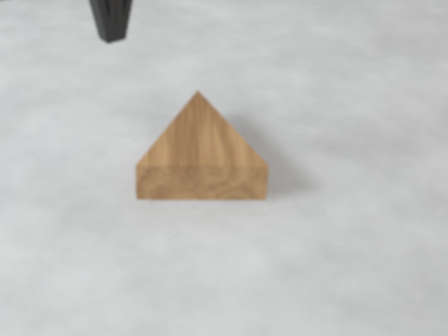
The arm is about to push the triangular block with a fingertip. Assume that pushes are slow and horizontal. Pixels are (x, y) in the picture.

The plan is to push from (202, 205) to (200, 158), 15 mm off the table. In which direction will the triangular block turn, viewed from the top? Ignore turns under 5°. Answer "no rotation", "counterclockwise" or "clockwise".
no rotation
